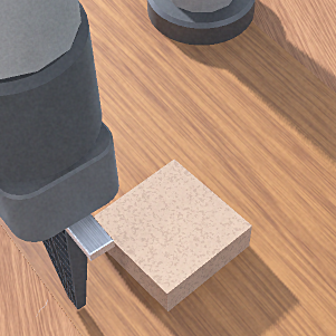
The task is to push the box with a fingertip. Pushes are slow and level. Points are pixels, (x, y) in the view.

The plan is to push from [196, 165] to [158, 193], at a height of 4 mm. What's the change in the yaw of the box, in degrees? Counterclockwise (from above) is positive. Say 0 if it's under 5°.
15
